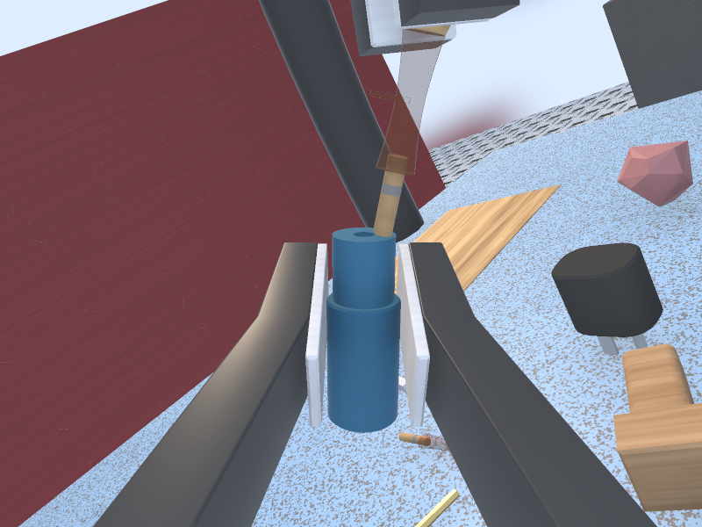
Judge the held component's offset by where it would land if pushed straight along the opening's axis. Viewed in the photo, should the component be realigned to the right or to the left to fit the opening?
Left
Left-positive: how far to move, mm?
4.0 mm
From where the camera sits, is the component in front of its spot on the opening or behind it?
in front
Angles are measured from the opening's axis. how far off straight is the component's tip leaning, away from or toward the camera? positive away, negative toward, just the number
+4.1°
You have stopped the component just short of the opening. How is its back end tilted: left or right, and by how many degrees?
Right, 10.2°
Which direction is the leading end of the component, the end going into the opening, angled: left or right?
left
